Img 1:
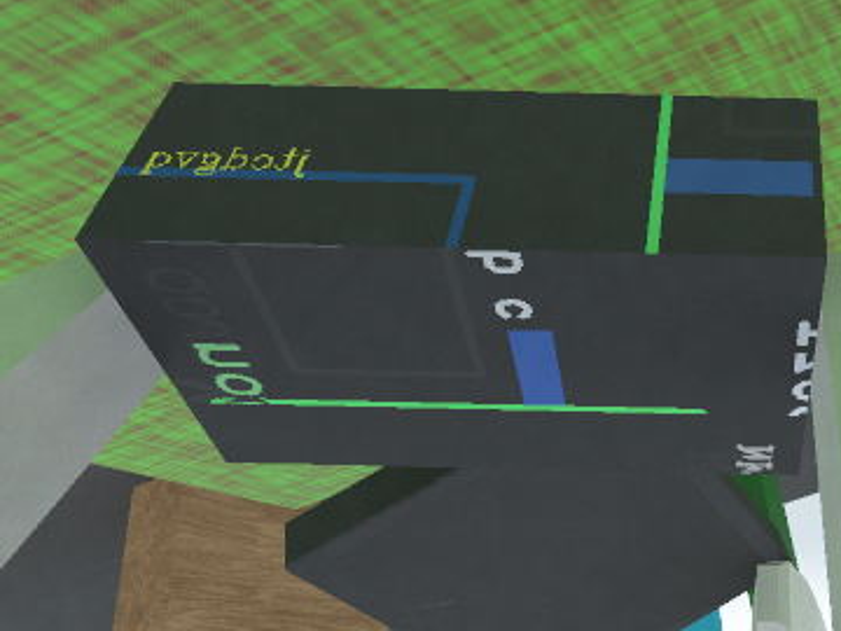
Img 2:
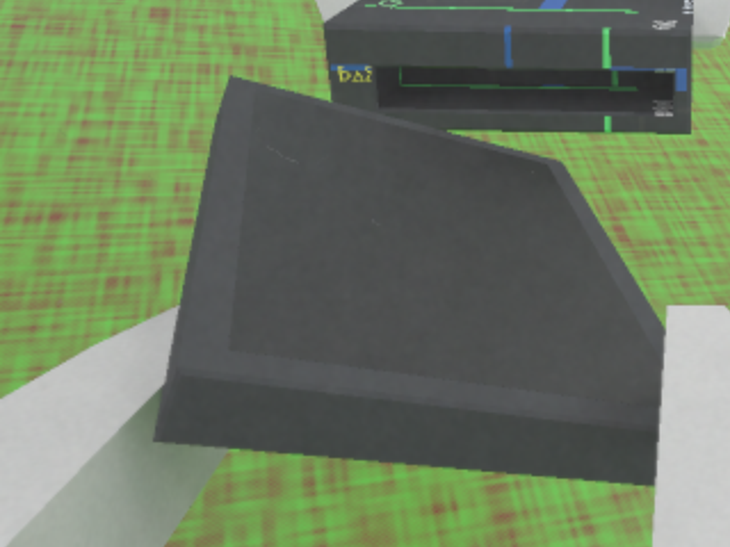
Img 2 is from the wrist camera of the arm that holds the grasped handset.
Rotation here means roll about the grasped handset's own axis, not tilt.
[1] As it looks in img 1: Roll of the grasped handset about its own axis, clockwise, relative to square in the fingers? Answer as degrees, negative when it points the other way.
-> -23.2

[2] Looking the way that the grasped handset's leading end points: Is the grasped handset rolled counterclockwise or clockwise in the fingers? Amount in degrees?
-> 23.2 degrees clockwise

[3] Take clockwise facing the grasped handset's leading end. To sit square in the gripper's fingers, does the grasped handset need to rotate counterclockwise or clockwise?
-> Clockwise

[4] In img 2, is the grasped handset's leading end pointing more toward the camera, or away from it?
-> Away

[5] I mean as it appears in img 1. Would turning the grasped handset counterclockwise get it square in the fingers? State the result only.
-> No
